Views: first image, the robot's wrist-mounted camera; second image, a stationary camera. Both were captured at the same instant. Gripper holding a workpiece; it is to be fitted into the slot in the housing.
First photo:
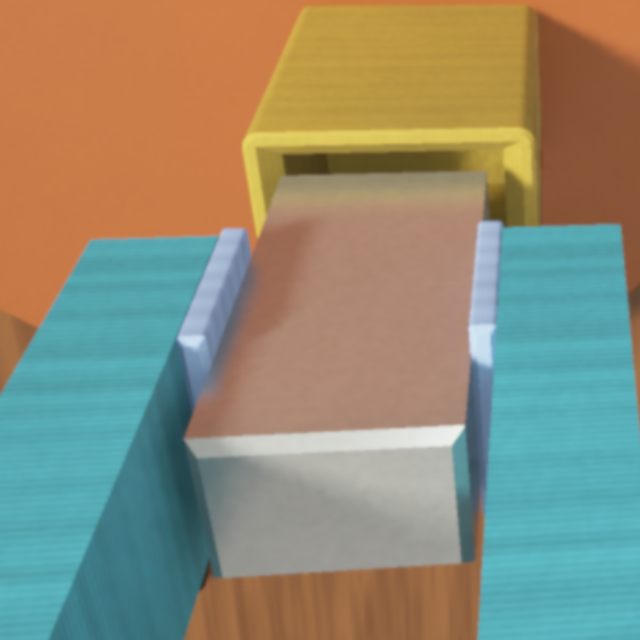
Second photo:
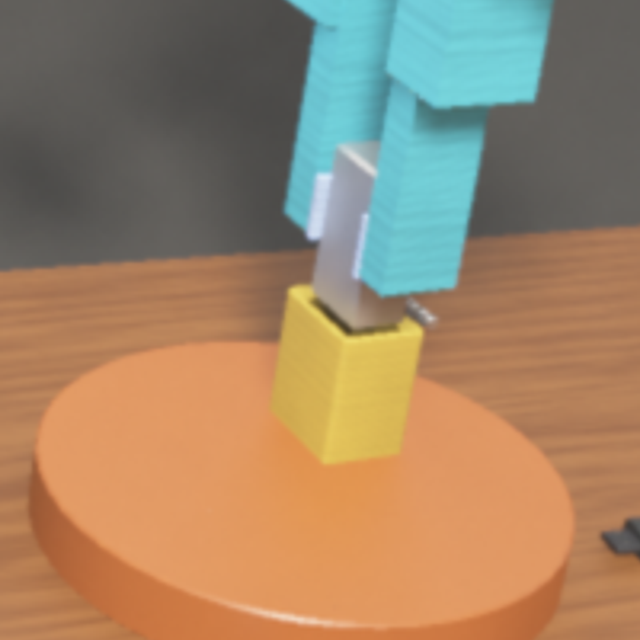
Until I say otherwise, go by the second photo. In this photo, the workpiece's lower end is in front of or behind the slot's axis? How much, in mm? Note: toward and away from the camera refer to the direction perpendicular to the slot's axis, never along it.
In front, 0.6 mm
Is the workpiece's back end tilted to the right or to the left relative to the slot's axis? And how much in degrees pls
0 degrees
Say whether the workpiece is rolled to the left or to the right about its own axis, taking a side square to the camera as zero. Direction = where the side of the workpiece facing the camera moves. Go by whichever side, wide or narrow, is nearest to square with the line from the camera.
Right
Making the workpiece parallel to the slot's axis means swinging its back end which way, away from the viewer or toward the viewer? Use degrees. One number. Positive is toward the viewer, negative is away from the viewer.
0
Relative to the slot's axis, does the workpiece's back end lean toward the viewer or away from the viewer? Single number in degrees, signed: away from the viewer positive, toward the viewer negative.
0
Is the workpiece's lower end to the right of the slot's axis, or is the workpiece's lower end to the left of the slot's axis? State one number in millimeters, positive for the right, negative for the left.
+0.2
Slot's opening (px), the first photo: [398, 229]
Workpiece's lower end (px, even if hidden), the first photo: [392, 228]
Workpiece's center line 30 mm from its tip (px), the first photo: [350, 437]
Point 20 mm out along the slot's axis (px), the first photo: [373, 356]
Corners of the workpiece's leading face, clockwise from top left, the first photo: [294, 179], [477, 174], [484, 274], [309, 279]
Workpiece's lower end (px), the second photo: [356, 309]
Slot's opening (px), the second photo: [355, 309]
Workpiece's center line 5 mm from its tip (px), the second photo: [359, 290]
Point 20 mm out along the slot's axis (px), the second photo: [369, 229]
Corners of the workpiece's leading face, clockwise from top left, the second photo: [316, 295], [358, 290], [396, 324], [353, 329]
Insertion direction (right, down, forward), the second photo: [-0.14, 0.94, 0.32]
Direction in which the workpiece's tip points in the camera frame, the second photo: [-0.14, 0.94, 0.32]
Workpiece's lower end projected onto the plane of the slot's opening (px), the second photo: [356, 310]
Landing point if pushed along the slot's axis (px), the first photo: [392, 227]
